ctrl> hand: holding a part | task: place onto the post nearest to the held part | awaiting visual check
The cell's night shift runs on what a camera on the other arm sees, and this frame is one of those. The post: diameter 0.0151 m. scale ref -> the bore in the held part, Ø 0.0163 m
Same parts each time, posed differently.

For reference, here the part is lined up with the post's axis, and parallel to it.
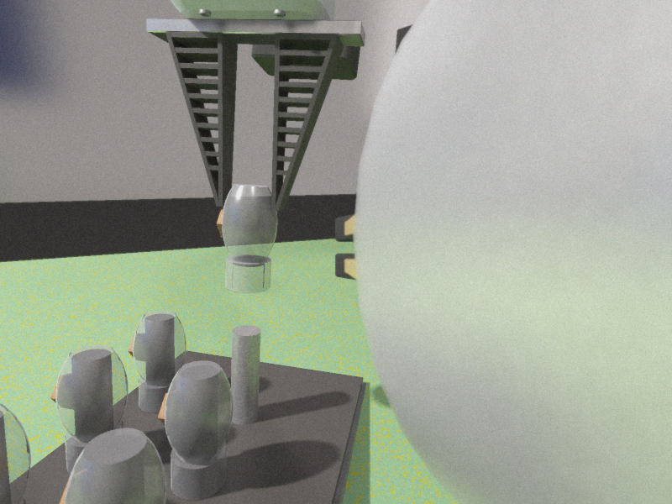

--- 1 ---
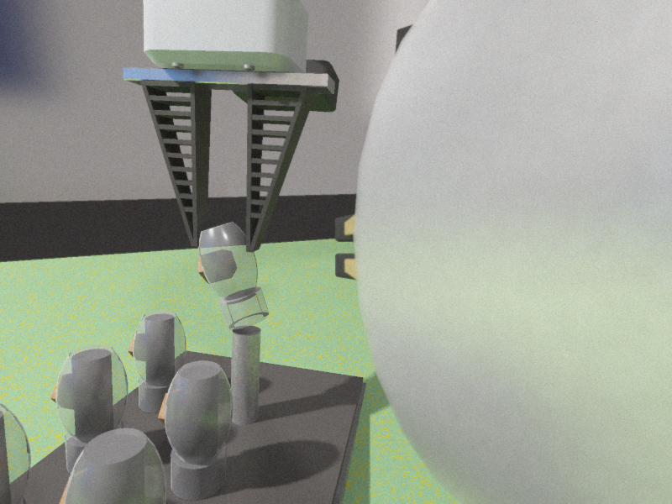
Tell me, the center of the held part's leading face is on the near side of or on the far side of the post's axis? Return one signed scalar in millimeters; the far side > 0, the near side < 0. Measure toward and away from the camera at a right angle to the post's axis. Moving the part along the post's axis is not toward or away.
1.6

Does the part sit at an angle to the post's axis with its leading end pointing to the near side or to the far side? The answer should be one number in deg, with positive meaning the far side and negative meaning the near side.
-5
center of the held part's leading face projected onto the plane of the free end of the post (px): (248, 329)

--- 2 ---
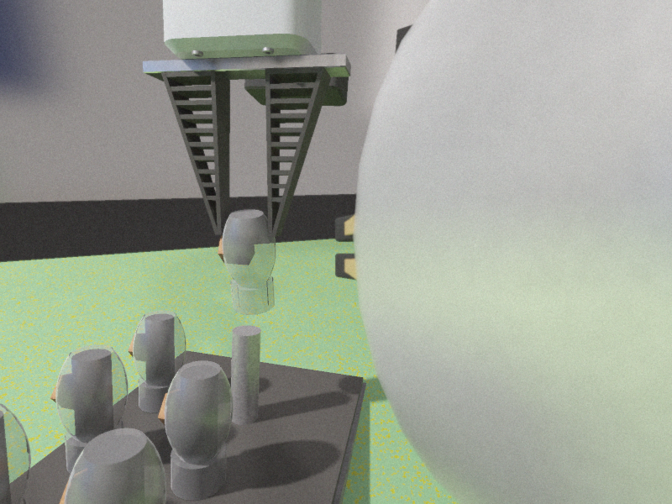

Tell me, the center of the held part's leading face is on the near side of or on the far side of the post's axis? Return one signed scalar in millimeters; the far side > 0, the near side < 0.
11.4

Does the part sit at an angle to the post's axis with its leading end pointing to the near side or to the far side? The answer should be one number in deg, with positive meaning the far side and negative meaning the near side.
10
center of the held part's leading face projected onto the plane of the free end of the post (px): (253, 322)

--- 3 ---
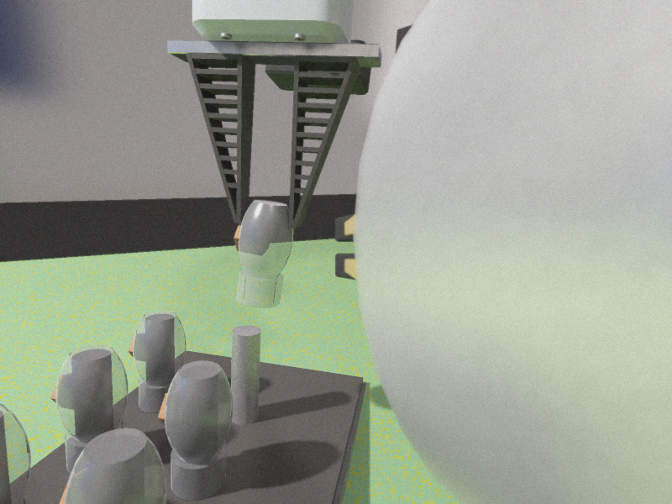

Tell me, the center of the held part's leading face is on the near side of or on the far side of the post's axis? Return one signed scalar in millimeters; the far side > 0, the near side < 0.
1.9

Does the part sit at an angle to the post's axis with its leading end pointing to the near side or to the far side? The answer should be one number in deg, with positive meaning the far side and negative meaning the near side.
2
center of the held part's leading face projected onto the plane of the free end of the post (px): (257, 329)

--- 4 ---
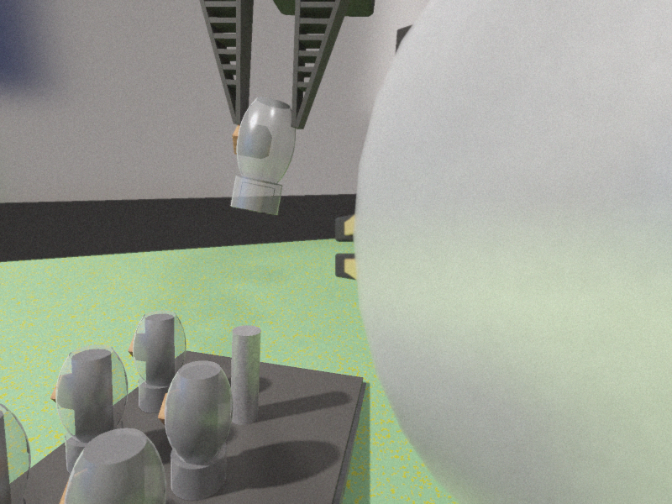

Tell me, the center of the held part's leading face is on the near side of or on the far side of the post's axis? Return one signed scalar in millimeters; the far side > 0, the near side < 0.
-5.6

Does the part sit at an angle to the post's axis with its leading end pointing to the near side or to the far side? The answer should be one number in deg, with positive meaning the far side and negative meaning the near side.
-4
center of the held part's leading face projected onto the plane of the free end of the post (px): (250, 334)

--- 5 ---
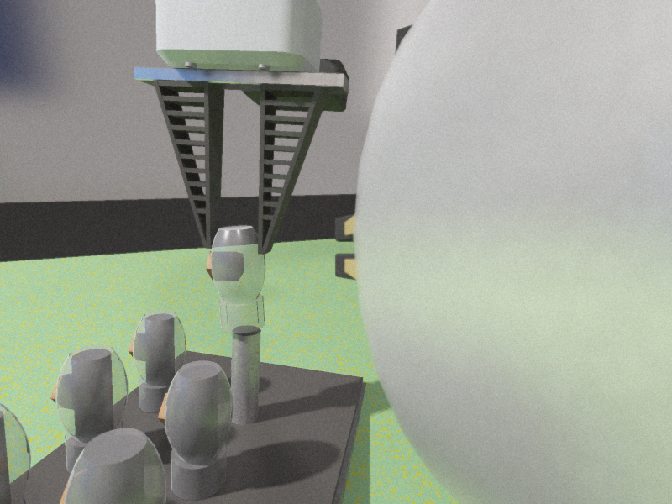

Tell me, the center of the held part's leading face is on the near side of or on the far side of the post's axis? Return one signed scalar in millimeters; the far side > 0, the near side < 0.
0.6
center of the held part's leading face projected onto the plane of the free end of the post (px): (243, 330)

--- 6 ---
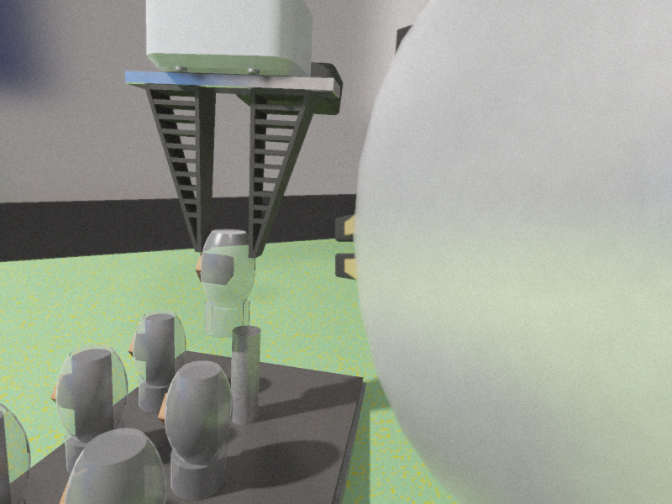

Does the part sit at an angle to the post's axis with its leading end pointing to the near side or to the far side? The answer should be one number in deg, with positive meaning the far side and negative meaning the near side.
0
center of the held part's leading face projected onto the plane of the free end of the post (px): (227, 329)
